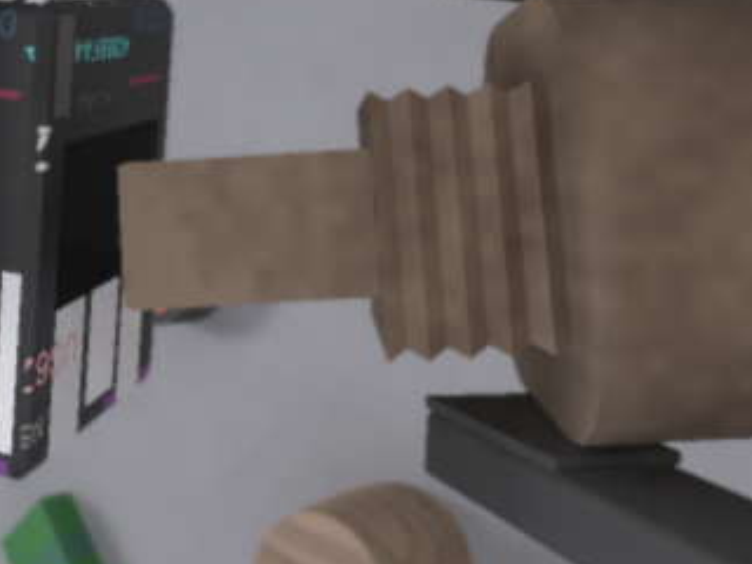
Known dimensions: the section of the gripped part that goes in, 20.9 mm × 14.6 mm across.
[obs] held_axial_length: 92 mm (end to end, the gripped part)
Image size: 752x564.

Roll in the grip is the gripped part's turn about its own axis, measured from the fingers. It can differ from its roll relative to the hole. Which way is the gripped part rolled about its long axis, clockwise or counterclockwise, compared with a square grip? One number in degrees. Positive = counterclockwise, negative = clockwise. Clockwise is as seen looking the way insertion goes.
-2
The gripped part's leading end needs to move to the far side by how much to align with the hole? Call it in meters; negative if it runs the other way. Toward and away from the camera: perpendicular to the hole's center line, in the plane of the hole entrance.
0.0001
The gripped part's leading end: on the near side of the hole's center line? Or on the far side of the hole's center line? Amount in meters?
Near side, 0.0001 m
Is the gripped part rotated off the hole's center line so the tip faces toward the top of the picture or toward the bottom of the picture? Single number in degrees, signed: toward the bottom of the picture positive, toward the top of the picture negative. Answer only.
12
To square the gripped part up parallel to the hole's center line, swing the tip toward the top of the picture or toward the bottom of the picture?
Up
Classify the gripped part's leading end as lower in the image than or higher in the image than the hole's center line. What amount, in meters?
Lower, 0.0022 m
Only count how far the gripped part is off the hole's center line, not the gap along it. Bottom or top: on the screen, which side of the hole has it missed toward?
bottom
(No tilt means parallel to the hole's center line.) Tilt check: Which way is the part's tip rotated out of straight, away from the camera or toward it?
The tip is rotated 13° toward the camera.
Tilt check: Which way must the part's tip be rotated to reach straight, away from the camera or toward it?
The tip must be rotated 13° away from the camera.
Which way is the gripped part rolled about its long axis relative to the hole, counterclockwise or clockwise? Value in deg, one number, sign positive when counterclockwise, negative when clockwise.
-10
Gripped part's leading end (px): [137, 231]
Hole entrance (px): [111, 206]
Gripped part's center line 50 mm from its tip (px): [599, 204]
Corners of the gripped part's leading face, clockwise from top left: [117, 167], [149, 168], [154, 286], [124, 306]
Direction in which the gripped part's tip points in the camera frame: [-1.00, 0.07, 0.07]
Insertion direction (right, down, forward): [-0.94, -0.09, 0.32]
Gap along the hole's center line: 0.0037 m
